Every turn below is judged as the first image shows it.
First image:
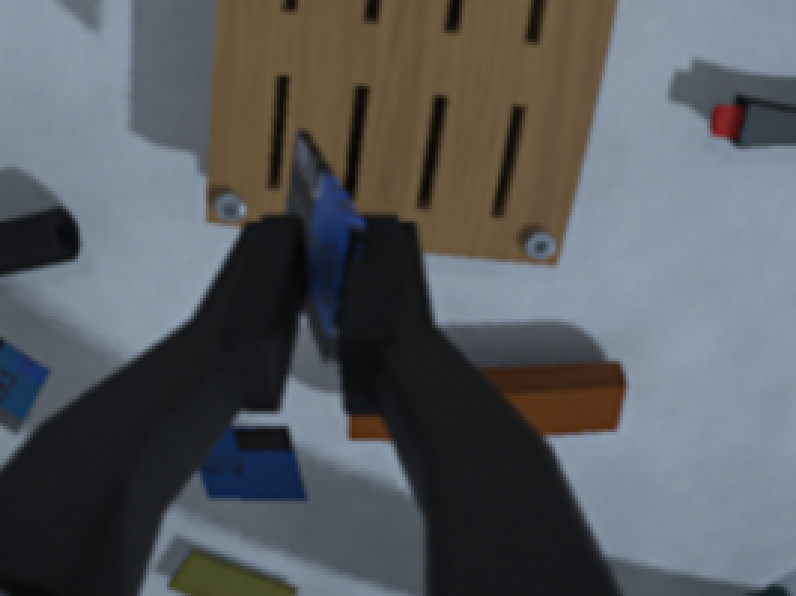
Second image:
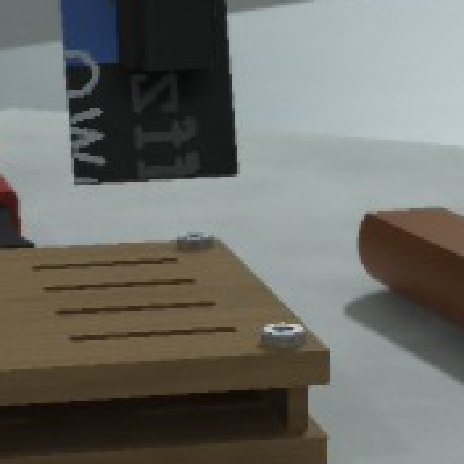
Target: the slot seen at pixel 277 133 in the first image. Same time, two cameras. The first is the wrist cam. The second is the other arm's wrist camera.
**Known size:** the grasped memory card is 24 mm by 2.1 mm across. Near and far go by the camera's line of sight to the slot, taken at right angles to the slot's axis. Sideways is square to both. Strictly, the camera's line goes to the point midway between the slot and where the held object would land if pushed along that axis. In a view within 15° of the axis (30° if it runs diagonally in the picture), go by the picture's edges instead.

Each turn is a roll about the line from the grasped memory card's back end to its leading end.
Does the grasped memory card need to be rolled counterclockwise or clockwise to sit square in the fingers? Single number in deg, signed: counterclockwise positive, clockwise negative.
+12
